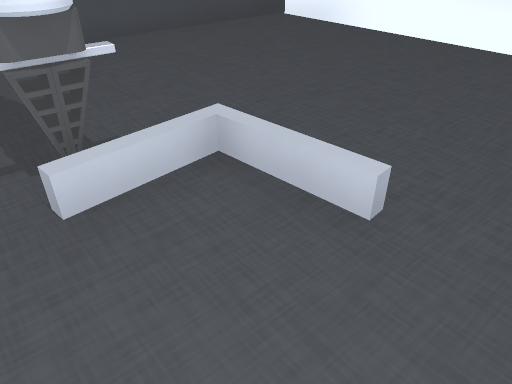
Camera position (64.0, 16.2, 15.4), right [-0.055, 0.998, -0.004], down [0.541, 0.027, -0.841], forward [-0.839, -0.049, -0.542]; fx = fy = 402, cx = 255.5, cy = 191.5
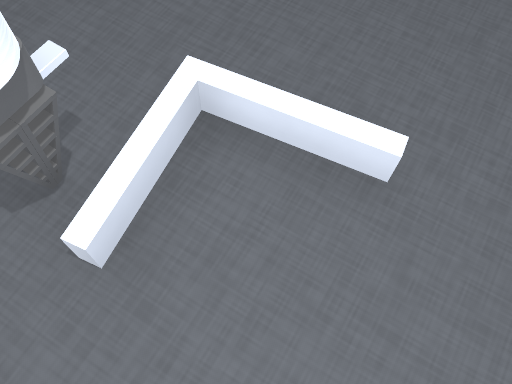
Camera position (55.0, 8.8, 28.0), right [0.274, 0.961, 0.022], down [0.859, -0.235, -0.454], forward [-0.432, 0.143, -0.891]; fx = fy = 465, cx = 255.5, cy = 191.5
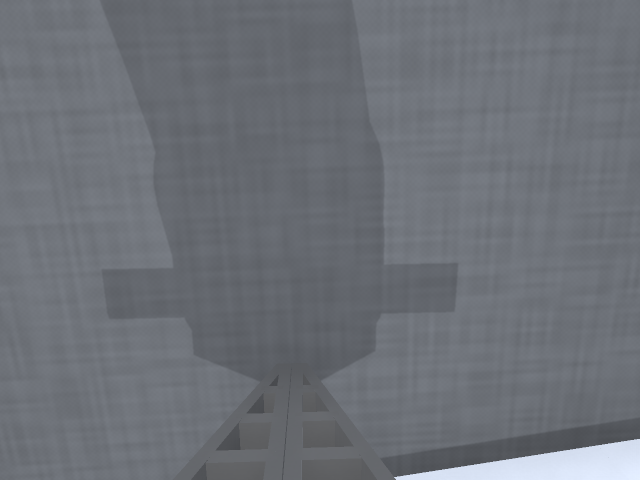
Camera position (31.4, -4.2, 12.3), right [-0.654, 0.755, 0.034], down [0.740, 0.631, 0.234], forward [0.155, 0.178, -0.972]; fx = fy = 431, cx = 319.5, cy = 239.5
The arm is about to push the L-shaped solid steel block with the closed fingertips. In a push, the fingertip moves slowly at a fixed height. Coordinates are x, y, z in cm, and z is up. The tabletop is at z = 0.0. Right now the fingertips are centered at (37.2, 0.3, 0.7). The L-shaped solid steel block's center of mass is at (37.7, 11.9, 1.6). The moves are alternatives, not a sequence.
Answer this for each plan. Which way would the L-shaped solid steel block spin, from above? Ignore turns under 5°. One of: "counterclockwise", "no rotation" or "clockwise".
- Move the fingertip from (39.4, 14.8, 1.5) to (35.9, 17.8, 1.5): counterclockwise
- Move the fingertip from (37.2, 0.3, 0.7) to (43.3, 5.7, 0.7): counterclockwise
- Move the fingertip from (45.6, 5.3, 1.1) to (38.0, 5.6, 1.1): clockwise
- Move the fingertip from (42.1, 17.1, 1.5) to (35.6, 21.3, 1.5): counterclockwise
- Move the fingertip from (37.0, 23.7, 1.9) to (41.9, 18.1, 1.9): clockwise
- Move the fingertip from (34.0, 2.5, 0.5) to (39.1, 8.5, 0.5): counterclockwise
